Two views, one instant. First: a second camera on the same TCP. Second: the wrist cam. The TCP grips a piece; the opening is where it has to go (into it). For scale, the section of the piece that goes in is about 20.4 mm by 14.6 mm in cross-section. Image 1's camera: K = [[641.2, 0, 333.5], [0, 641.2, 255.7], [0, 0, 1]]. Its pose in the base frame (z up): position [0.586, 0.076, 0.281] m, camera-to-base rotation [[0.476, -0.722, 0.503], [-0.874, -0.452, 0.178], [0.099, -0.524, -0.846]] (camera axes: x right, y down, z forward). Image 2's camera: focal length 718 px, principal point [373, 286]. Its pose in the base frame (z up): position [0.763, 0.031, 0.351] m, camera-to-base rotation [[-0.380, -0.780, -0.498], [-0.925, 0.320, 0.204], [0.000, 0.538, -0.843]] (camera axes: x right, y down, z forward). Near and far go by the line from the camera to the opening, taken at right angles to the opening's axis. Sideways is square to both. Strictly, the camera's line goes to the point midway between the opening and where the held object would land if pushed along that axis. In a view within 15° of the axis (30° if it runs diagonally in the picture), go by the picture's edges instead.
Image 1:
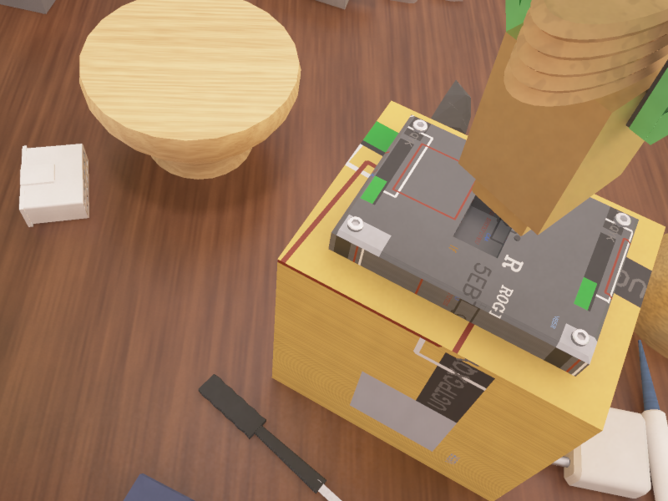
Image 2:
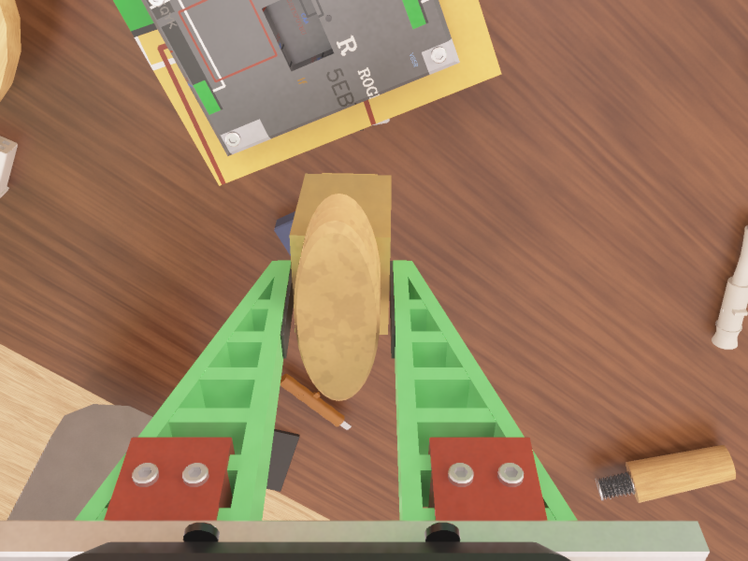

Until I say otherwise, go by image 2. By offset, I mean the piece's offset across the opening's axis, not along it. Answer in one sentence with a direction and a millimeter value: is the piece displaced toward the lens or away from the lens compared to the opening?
It is displaced 28 mm away from the lens.

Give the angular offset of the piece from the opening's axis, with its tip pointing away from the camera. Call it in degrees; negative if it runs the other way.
-1

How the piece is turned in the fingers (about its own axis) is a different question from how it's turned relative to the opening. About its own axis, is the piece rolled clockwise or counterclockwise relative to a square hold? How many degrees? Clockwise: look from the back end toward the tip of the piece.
Clockwise, 1°

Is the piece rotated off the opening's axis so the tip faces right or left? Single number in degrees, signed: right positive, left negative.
1

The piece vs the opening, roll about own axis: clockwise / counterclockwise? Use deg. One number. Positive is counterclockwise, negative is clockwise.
-23

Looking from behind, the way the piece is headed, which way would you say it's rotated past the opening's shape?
Clockwise.

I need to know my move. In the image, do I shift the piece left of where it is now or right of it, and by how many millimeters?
Left of it, 24 mm
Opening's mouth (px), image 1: [487, 223]
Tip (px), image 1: [527, 193]
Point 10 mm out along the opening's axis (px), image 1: [496, 205]
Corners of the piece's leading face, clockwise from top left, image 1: [473, 192], [533, 153], [580, 193], [520, 236]
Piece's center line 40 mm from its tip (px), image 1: [608, 40]
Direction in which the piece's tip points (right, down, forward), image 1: [-0.08, 0.54, 0.84]
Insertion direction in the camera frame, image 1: [-0.10, 0.52, 0.85]
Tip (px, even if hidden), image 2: [350, 206]
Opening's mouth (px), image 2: [298, 31]
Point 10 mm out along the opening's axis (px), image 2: [295, 39]
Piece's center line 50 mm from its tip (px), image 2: [337, 312]
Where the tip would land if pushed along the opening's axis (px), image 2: [355, 129]
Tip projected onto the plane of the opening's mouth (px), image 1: [455, 316]

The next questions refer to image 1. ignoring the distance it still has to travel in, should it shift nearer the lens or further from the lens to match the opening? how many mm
further from the lens, 36 mm

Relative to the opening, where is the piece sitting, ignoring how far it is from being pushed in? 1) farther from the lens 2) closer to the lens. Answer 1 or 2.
2
